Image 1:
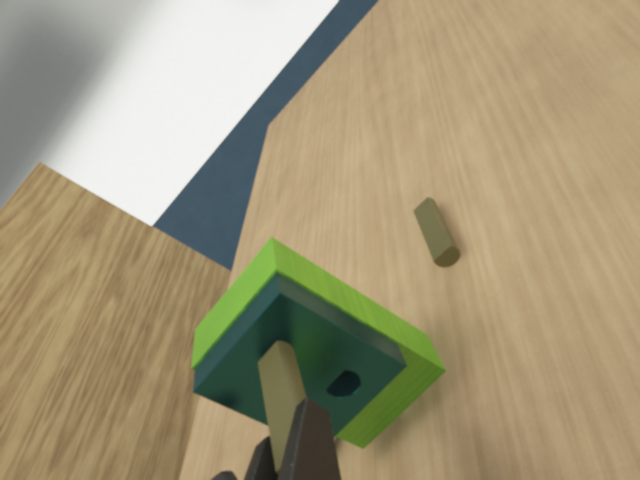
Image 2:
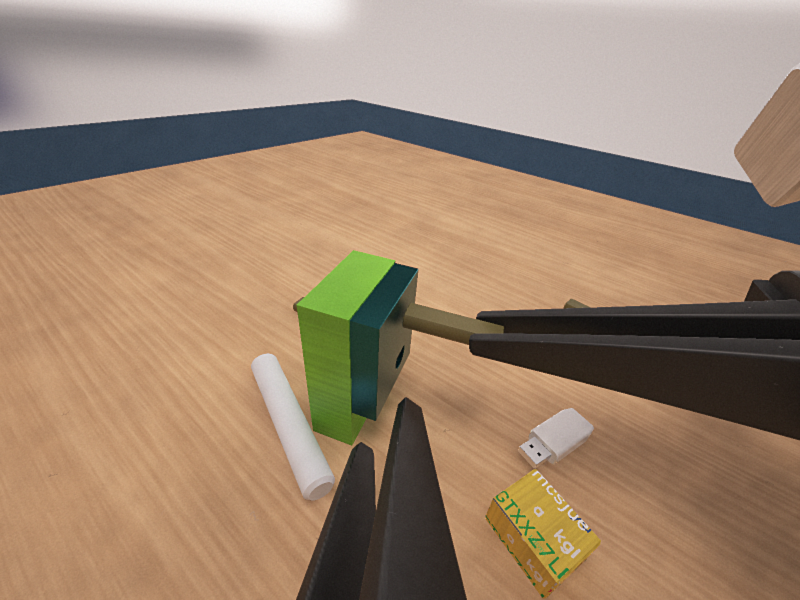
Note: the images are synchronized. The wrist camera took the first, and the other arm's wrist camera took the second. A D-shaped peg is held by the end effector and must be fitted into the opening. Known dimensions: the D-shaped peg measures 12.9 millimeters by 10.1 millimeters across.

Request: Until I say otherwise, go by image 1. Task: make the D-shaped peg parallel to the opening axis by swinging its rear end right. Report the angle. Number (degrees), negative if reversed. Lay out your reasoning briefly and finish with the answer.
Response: Leading end at x=275, y=355
30 mm back along its center line: x=289, y=420
If it were straight, that would be at x=283, y=423
The difference has a component of 7.0 px right
At about 3.46 px/mm, that's 7.0 / 3.46 = 2.0 mm
Its rear end leans asin(2.0 / 30) = 4° that way, so its leading end points left
Answer: -4
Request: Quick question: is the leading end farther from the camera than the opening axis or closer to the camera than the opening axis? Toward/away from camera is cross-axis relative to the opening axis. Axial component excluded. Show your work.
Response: Image 1: leading end at x=275, y=355, opening at x=343, y=384
Image 2: leading end at x=406, y=314, opening at x=400, y=356
Let g be the gap along the axis, d the offset away from image 1's camera, and s the offset to the right in image 1
s ≈ -21.4 mm
In image 1 it looks -14.9 mm out along the axis: 0.71 g + 0.71 d + 0.05 s = -14.9
In image 2 it looks -19.9 mm across the axis (down is positive): 1.0 d - 0.06 s = -19.9
Solving: g = 1.7 mm, d = -21.2 mm
Answer: closer
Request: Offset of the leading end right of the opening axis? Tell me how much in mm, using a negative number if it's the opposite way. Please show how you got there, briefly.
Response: Leading end at x=275, y=355, opening at x=343, y=384
Gap along the axis ≈ 1.7 mm
Pushed straight in, it lands at x=275, y=352
Its miss has a component of 60.4 px left
Scale that way ≈ 2.82 px/mm
Offset = 60.4 / 2.82 = 21.4 mm
Answer: -21.4
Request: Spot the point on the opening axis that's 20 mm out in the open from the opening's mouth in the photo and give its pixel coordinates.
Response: x=354, y=427
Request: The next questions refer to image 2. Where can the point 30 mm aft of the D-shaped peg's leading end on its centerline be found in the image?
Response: x=468, y=330
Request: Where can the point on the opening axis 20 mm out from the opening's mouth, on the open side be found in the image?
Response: x=436, y=367
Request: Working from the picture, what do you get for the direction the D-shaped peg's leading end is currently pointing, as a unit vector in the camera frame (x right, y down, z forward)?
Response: [-0.96, -0.24, 0.17]
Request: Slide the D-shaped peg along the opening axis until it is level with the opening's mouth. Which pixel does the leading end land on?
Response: x=403, y=313
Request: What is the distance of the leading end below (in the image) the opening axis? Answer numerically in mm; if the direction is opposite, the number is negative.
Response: -21.2
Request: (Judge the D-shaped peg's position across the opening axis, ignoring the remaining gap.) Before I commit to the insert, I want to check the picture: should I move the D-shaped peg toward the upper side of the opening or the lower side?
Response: Move it toward the lower side in the picture.
